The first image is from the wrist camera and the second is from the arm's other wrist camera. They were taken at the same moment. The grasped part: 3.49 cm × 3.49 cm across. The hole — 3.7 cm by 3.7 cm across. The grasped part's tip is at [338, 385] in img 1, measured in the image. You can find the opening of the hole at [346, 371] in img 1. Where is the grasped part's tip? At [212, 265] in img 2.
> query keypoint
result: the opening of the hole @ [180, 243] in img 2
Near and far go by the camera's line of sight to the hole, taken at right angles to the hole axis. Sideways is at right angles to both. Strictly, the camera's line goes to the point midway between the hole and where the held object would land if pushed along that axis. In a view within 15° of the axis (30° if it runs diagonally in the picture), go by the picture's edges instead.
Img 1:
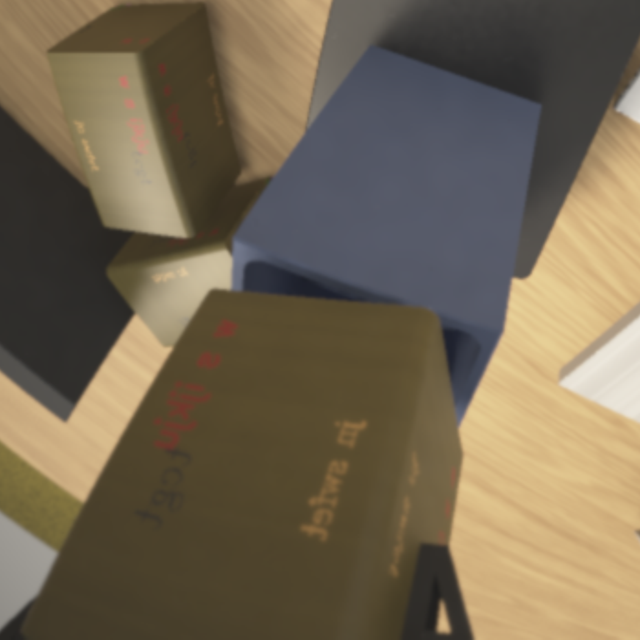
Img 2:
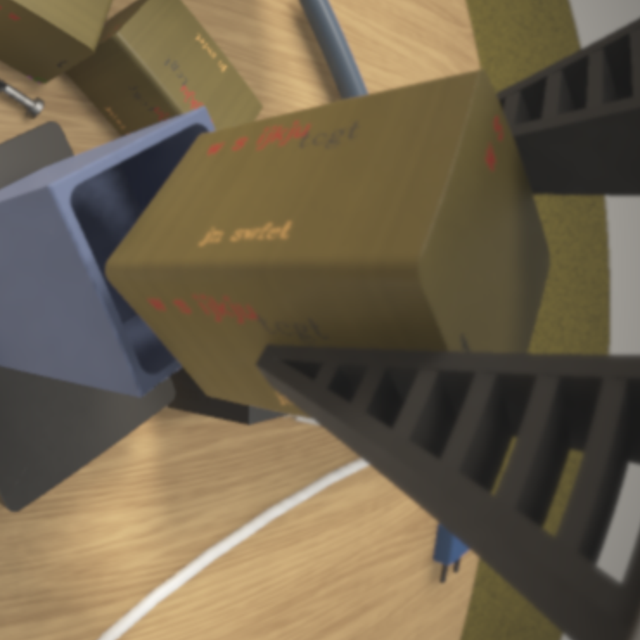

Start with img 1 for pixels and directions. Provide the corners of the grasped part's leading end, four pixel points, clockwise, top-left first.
[202, 286], [438, 307], [465, 463], [267, 440]
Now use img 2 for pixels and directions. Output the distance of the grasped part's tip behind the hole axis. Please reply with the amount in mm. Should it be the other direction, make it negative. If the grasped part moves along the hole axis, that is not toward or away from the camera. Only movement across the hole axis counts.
2
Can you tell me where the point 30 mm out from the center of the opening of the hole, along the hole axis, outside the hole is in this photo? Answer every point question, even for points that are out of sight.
[303, 228]
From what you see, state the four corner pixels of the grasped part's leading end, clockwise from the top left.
[204, 128], [296, 261], [212, 401], [100, 270]
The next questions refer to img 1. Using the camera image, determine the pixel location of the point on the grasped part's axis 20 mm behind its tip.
[300, 493]
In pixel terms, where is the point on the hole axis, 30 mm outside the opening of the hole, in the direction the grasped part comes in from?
[291, 533]
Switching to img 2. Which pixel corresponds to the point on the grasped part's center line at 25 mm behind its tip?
[322, 264]
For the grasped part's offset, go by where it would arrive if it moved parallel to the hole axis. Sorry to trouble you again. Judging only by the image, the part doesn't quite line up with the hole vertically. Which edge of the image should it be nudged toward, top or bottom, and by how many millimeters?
Top, 4 mm
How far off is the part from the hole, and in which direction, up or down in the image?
4 mm down
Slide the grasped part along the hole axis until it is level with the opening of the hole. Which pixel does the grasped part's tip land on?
[189, 266]
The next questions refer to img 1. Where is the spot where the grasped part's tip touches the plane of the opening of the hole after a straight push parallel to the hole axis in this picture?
[349, 354]
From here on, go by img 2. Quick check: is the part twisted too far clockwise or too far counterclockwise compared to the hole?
counterclockwise
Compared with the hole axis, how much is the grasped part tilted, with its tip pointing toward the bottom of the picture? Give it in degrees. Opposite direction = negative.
-2
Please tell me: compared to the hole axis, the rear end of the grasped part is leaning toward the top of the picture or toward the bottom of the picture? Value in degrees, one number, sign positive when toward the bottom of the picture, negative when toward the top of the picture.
2
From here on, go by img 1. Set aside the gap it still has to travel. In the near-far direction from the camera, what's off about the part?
It's too near the camera.
